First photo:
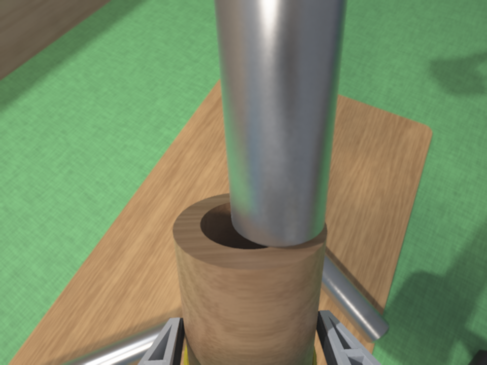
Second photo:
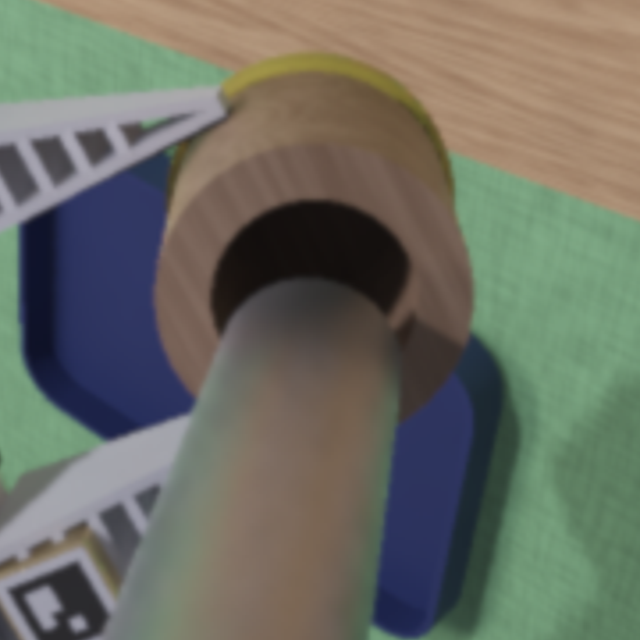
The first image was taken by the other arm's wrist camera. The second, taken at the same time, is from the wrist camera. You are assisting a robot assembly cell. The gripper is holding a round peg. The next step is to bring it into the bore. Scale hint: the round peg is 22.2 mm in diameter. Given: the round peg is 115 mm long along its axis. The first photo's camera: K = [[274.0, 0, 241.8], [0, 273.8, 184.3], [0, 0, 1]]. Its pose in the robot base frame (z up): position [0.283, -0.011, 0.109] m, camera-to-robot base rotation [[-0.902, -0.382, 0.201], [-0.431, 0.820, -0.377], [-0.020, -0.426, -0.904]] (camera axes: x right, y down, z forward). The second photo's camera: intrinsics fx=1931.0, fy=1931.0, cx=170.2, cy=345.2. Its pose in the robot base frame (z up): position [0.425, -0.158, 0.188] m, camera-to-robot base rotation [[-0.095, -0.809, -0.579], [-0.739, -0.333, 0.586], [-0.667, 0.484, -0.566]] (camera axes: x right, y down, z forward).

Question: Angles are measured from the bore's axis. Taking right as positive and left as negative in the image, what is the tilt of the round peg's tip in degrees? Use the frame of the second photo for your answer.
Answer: 5°
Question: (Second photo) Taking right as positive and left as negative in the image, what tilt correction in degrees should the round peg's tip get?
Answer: -5°
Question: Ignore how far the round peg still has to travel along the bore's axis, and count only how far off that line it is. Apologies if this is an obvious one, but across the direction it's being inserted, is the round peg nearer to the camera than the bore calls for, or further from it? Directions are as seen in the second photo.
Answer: further
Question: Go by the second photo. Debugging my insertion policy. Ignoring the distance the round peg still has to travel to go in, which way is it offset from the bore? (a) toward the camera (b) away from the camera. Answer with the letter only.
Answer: b
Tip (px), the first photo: (277, 223)
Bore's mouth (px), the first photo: (249, 220)
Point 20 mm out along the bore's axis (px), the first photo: (249, 144)
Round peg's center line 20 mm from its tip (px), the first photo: (277, 145)
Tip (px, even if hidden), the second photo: (311, 360)
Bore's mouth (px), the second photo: (314, 299)
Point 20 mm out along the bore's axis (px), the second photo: (316, 353)
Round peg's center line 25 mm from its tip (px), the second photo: (292, 435)
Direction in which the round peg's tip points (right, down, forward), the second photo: [0.15, -0.32, 0.93]
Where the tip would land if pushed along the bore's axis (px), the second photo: (311, 358)
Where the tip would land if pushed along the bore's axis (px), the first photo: (277, 226)
